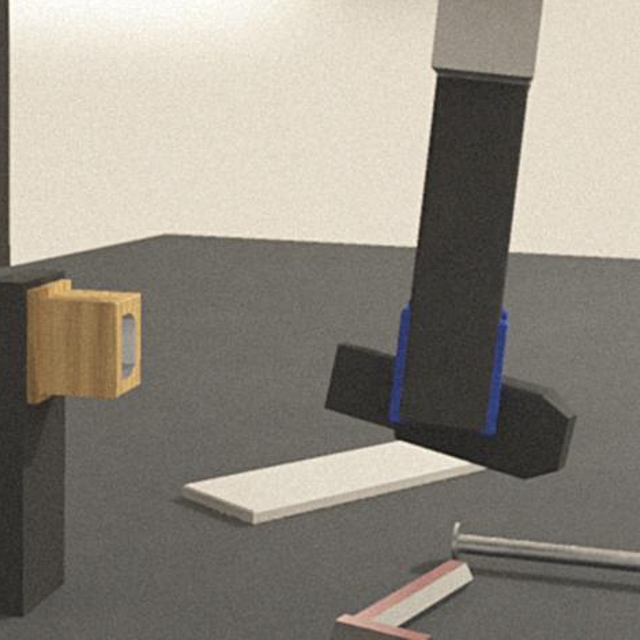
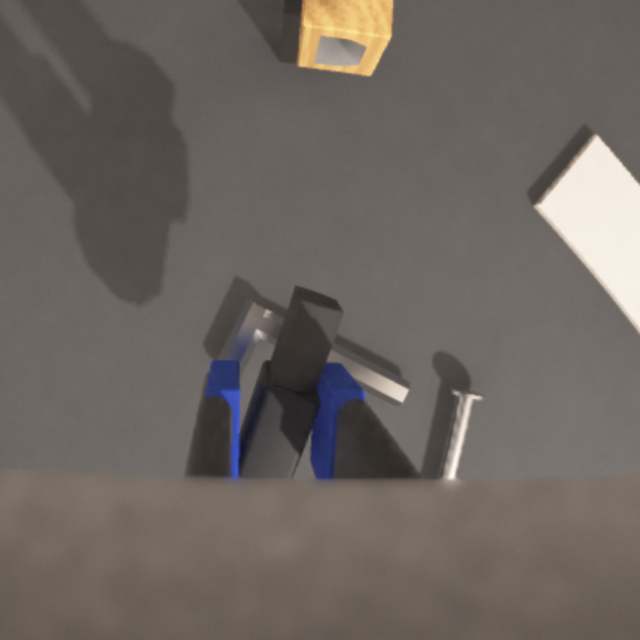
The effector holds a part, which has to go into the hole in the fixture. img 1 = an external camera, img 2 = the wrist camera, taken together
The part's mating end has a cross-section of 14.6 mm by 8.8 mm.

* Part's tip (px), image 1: [338, 373]
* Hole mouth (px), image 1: [128, 345]
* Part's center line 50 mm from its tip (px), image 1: [555, 438]
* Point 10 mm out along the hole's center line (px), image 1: [170, 347]
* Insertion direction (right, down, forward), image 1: [-0.97, -0.04, 0.22]
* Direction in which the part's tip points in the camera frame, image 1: [-0.89, -0.23, 0.38]
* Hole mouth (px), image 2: [340, 53]
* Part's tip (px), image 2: [319, 298]
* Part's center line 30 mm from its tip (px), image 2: [271, 435]
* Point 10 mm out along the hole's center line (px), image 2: [336, 99]
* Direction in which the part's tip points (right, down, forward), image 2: [0.28, -0.90, -0.33]
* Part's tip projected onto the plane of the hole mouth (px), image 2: [343, 60]
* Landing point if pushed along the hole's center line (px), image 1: [130, 360]
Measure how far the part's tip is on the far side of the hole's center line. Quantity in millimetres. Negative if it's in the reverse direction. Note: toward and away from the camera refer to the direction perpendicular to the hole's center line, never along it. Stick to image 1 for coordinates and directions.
2
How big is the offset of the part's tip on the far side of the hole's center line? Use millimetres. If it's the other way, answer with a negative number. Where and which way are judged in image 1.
2
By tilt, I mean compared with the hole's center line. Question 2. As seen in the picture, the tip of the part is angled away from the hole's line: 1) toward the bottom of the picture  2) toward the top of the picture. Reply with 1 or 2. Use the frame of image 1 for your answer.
2
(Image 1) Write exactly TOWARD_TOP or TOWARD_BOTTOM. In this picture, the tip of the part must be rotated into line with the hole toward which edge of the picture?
TOWARD_BOTTOM
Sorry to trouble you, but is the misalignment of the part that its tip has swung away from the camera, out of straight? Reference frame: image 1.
Yes
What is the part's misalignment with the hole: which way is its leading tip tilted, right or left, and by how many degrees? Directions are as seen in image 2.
Right, 12 degrees
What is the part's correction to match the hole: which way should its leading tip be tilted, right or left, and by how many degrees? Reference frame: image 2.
Left, 12 degrees
